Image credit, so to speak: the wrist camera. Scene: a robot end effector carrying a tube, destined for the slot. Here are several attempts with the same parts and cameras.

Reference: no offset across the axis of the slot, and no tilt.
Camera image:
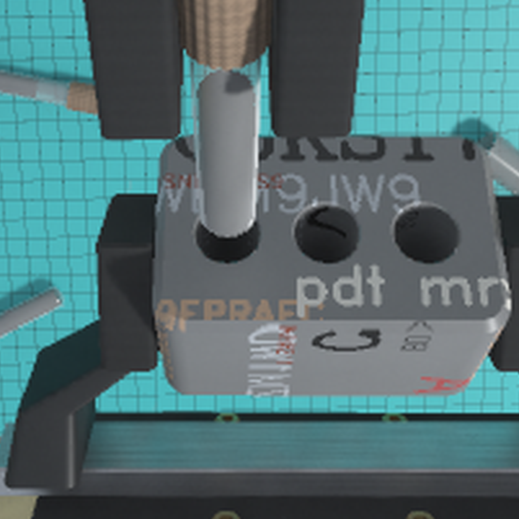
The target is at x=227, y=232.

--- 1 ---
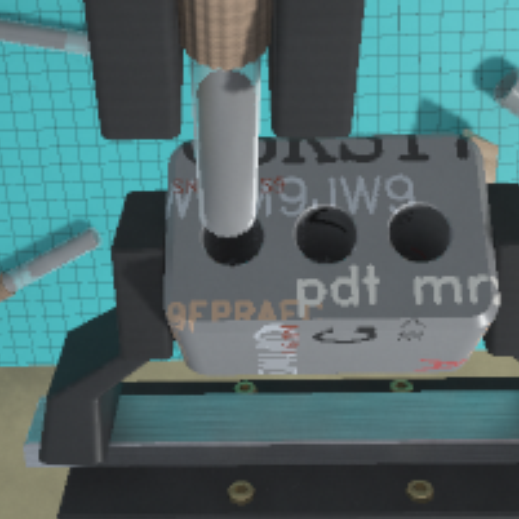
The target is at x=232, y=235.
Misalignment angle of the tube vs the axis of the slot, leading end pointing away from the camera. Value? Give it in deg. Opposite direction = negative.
-5.3
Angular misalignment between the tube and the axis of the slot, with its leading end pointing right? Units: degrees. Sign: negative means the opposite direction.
-3.7
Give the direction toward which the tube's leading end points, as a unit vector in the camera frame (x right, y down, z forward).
[0.00, 0.52, 0.85]

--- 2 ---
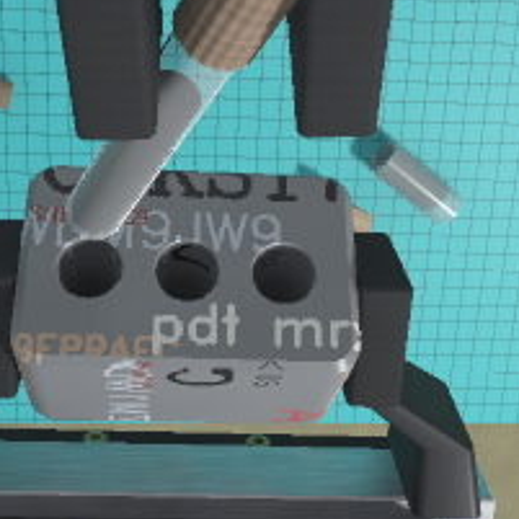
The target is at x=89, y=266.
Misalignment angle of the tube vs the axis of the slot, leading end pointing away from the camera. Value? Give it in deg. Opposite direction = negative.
-1.3
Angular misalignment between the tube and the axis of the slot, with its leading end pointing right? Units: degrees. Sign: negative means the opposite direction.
-20.8
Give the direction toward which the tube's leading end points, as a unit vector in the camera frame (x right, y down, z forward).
[-0.42, 0.52, 0.74]

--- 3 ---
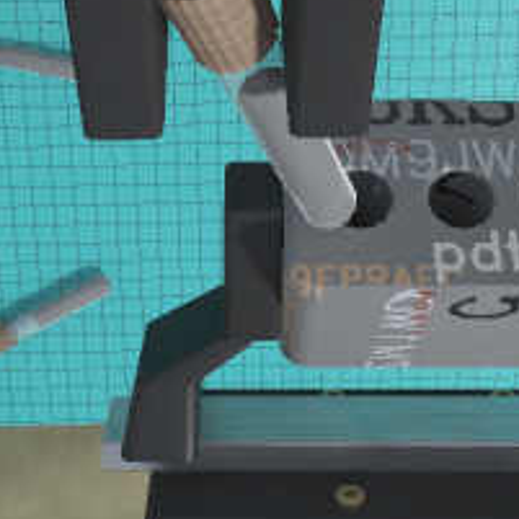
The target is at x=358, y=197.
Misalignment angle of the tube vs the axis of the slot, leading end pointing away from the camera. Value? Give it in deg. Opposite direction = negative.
5.0
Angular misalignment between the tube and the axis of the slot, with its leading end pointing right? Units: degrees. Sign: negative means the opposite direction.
17.9
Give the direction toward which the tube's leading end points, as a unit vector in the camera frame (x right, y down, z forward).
[0.31, 0.49, 0.82]

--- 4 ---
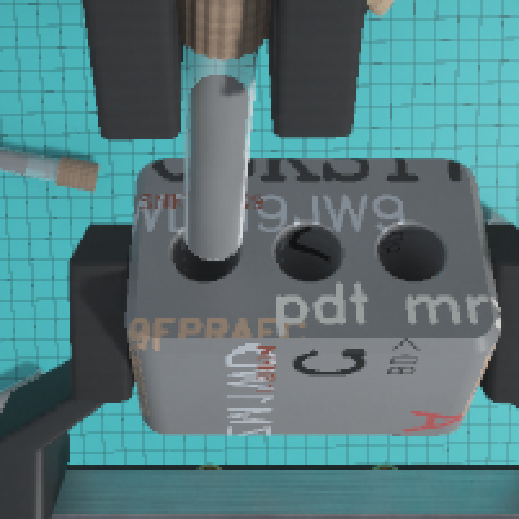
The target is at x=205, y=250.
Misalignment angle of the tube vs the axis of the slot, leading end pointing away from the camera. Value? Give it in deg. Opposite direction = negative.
0.0
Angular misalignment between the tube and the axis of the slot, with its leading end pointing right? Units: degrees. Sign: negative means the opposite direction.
-2.4
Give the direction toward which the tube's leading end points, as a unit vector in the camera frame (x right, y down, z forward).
[-0.04, 0.62, 0.78]

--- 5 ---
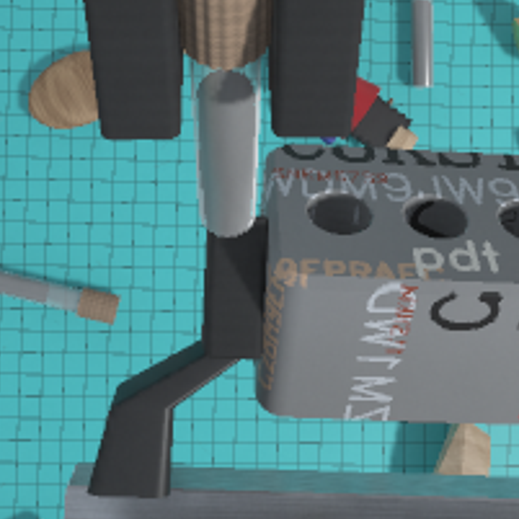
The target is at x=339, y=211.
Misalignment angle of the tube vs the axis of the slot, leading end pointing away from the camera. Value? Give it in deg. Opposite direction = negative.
21.6
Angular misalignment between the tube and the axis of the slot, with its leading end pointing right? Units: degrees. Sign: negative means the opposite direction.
1.0
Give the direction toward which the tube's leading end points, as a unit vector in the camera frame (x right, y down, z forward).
[0.00, 0.52, 0.85]

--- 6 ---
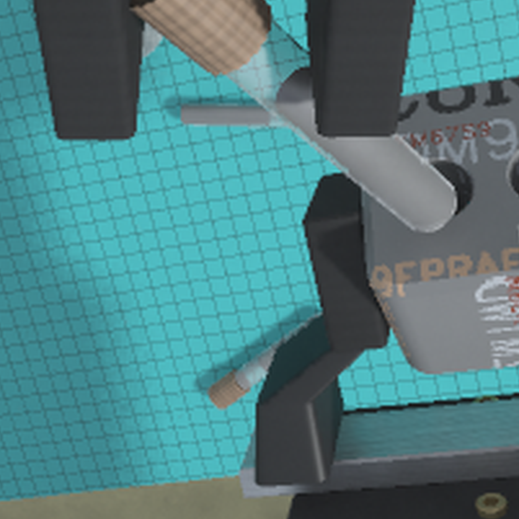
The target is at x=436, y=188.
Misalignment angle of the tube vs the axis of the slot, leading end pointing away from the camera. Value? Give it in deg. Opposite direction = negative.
-6.5
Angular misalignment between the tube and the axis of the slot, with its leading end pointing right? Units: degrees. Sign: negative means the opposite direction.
20.7
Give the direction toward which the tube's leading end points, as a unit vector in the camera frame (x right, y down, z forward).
[0.62, 0.48, 0.61]
